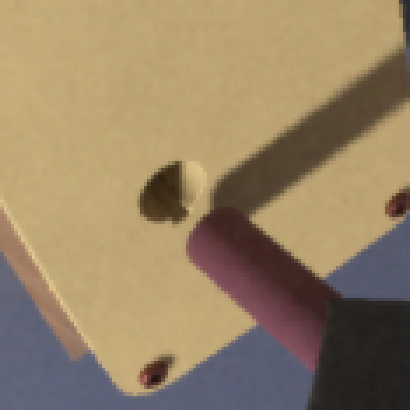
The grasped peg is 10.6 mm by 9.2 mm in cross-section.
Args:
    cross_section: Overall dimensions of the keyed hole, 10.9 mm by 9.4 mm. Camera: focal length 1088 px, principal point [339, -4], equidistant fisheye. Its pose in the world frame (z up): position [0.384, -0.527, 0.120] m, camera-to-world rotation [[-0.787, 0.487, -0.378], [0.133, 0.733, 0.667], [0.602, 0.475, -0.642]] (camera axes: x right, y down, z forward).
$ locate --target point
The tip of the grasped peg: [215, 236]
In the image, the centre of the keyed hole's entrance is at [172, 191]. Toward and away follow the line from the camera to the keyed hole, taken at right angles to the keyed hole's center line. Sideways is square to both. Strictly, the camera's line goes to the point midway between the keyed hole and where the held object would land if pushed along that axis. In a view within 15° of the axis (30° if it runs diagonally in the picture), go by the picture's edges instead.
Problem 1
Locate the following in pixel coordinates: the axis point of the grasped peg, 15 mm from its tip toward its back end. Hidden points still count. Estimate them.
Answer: [288, 300]
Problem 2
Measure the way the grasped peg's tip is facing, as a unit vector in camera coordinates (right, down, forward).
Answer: [-0.66, -0.39, 0.64]
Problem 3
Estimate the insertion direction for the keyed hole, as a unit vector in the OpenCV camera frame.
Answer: [-0.60, -0.48, 0.64]
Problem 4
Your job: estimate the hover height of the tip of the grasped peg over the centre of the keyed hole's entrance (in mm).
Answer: 3.8 mm
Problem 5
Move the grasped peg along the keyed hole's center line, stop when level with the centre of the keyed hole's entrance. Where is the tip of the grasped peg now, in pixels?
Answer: [199, 218]
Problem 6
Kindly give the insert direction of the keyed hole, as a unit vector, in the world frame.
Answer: [0.00, 0.00, -1.00]
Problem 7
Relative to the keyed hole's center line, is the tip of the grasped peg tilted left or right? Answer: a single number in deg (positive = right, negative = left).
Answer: -6
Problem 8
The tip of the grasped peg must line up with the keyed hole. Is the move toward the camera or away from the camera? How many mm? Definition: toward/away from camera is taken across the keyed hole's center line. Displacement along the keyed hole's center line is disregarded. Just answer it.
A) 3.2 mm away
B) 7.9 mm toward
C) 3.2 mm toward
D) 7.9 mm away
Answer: B
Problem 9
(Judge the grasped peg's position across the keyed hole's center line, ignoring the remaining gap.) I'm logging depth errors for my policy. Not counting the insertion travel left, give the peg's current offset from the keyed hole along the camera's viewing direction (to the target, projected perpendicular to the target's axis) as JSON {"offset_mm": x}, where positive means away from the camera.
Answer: {"offset_mm": 7.9}
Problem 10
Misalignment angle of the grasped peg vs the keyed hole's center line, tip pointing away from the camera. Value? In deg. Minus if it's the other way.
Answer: 2
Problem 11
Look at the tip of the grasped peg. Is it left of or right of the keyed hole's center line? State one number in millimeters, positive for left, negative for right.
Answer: -0.4
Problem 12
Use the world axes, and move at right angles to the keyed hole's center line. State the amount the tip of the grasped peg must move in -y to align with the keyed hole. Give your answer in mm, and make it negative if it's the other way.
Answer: 7.6
